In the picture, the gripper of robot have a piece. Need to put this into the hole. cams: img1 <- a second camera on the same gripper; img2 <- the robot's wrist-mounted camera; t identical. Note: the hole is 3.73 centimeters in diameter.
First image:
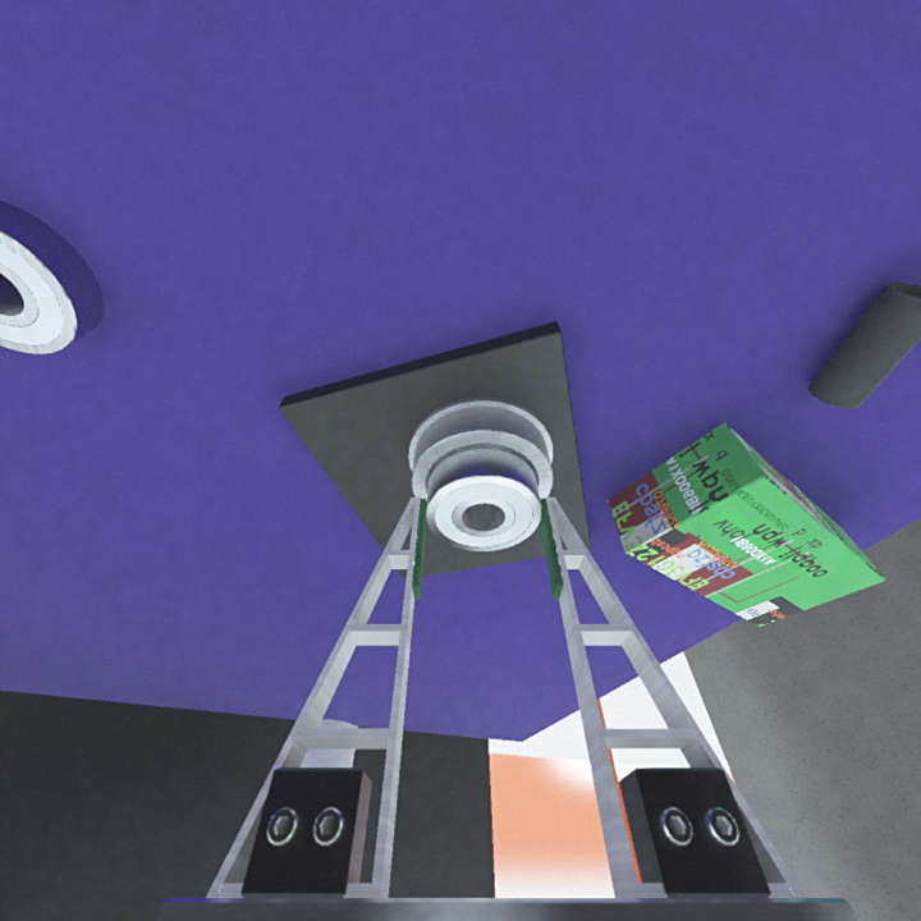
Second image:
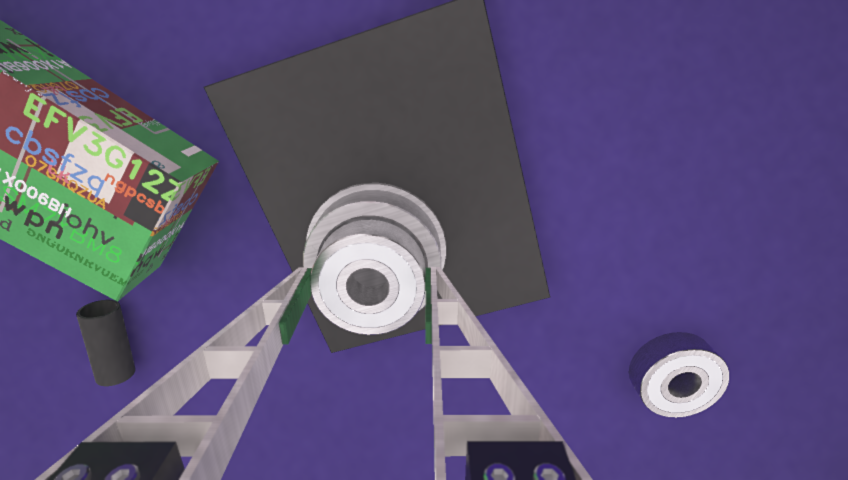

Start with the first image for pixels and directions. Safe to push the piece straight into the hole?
Yes. It's lined up and straight, so slide it straight in.
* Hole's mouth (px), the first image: [481, 486]
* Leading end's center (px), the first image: [482, 490]
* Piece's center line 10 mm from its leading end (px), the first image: [483, 512]
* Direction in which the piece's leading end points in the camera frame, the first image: [0.00, -0.67, 0.74]
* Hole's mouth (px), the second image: [372, 267]
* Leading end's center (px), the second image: [371, 269]
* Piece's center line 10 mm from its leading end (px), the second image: [368, 284]
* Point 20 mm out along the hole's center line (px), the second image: [365, 297]
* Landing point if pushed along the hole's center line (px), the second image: [372, 267]
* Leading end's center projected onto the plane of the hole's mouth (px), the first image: [481, 486]
